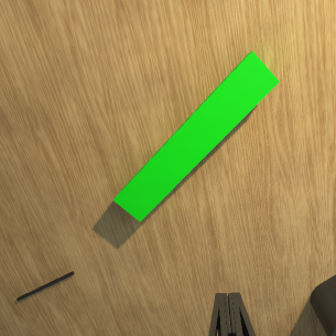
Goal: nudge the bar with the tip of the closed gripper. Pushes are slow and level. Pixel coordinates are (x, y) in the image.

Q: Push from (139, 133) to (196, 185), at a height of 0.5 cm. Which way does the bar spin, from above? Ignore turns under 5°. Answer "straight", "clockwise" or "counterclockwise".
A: counterclockwise
